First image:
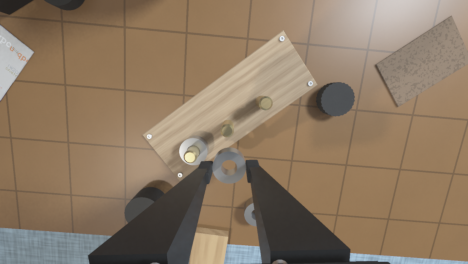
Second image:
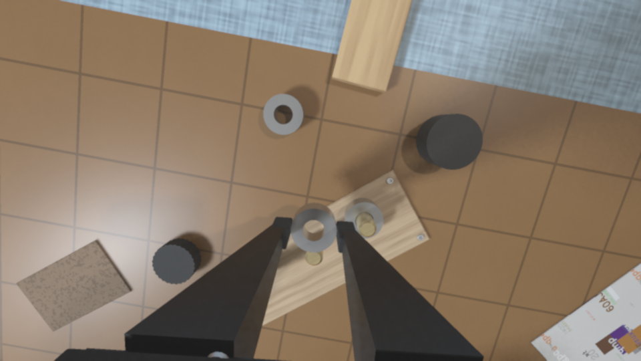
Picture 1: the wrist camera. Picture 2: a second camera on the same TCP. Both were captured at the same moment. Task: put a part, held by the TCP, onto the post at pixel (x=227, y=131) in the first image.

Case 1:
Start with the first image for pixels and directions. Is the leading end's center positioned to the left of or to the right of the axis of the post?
right
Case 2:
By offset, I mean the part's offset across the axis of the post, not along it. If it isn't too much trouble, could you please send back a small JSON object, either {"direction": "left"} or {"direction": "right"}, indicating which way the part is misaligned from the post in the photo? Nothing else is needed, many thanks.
{"direction": "right"}
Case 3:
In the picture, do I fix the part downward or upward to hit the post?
Fix it upward in the picture.
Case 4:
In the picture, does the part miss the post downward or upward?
It misses downward in the picture.
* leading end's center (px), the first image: (229, 162)
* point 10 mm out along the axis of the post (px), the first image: (226, 133)
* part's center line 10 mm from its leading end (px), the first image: (229, 166)
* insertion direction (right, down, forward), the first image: [-0.01, -0.18, 0.98]
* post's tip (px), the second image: (313, 258)
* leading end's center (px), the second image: (314, 223)
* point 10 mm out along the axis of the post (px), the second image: (313, 265)
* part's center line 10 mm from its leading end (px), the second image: (313, 228)
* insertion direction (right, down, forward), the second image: [0.01, -0.19, 0.98]
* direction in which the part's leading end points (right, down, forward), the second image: [0.01, -0.19, 0.98]
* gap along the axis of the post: 6.0 mm
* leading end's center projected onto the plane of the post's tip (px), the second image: (314, 220)
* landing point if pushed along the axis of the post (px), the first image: (229, 160)
